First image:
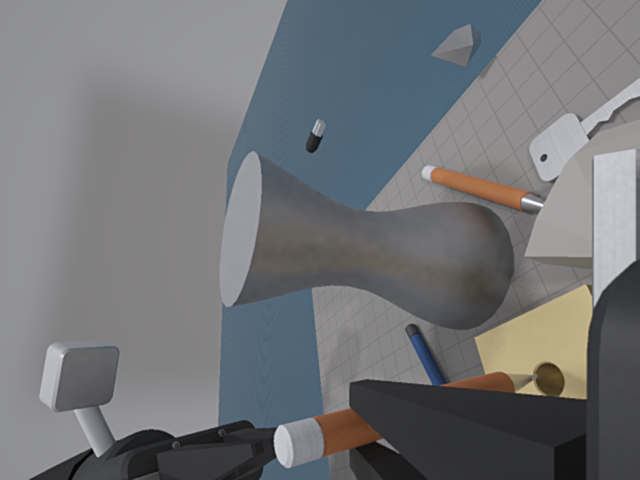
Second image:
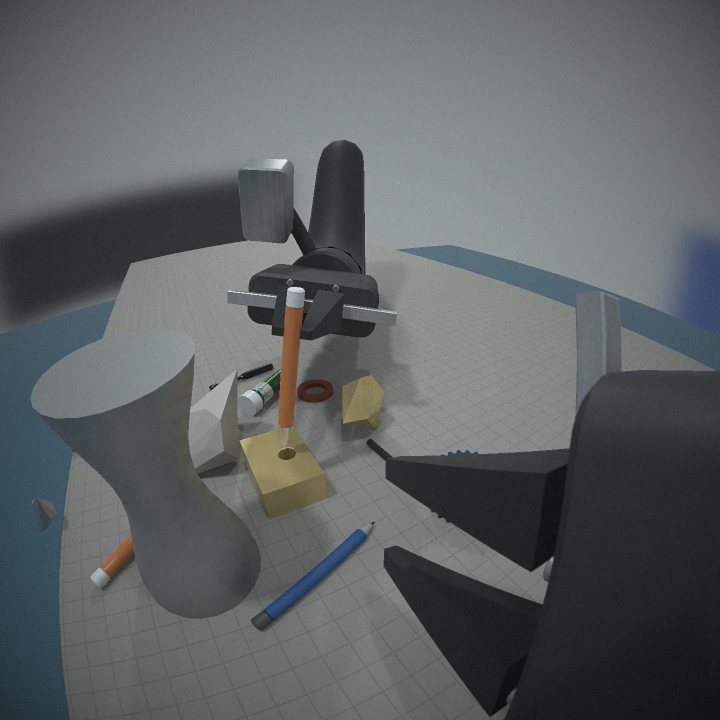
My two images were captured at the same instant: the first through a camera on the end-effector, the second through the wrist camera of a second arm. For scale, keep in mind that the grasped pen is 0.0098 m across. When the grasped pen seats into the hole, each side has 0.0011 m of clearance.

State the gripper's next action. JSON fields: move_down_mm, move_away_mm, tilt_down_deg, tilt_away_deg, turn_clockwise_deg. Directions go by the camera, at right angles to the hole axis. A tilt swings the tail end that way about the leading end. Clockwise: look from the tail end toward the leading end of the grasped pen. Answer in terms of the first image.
{"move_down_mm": 1.1, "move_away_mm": -1.2, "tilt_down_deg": -10, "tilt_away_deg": 4, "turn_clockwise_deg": 0}
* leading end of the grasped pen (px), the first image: (536, 376)
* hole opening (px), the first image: (548, 379)
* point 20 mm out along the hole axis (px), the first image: (510, 378)
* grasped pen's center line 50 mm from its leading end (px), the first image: (441, 402)
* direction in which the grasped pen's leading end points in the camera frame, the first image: [0.87, 0.00, 0.50]
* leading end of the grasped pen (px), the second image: (284, 449)
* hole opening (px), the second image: (286, 453)
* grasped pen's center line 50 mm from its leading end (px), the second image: (288, 381)
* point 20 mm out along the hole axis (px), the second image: (282, 429)
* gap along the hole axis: 4.7 mm
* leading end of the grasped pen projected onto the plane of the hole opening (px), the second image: (285, 454)
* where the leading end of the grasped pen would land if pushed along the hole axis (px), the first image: (544, 376)
